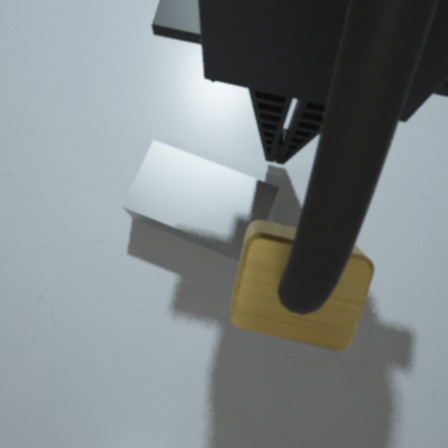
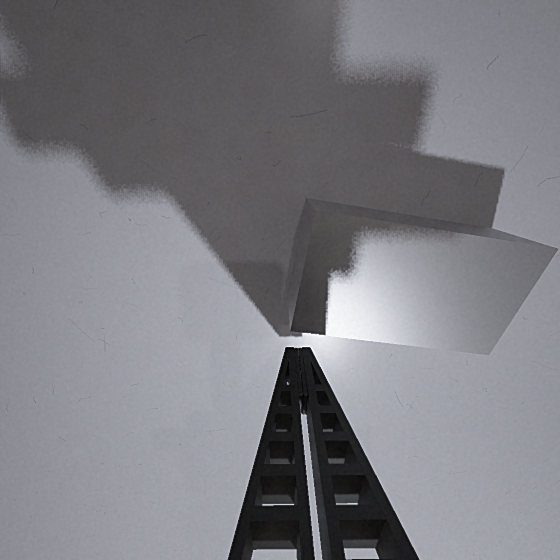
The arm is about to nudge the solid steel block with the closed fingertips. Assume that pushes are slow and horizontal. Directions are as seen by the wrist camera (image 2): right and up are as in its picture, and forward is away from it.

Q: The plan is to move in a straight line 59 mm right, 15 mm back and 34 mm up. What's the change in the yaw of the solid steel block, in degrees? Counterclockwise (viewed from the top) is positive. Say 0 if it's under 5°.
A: 18
